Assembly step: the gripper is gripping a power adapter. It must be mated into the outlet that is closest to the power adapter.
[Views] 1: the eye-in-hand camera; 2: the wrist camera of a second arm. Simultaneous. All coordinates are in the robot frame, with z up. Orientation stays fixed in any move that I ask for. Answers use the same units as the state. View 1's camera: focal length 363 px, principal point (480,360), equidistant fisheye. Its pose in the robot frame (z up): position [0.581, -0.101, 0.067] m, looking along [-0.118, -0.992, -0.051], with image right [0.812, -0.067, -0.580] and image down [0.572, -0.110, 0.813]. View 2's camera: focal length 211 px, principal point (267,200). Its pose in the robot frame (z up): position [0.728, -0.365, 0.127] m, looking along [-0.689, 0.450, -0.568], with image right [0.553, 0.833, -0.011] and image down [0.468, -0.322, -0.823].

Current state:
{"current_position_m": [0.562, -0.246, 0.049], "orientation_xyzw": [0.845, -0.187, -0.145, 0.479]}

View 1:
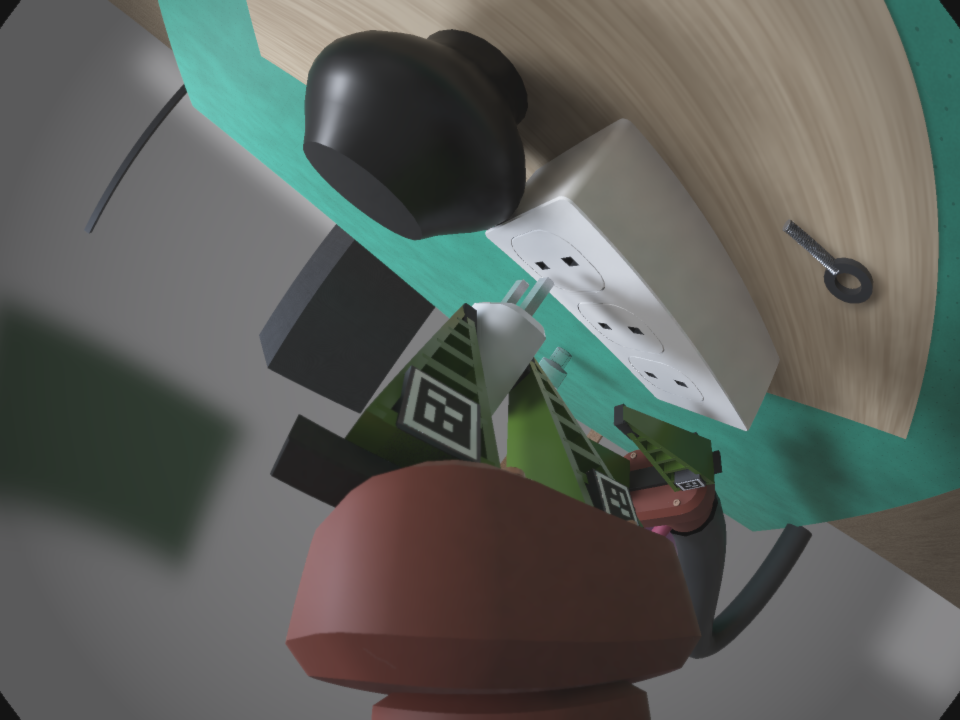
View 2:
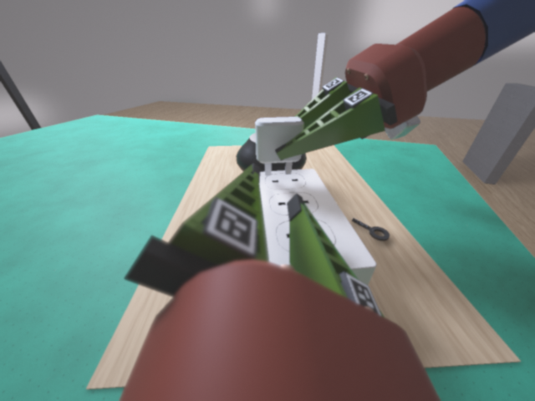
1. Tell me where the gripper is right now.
[0.562, -0.246, 0.049]
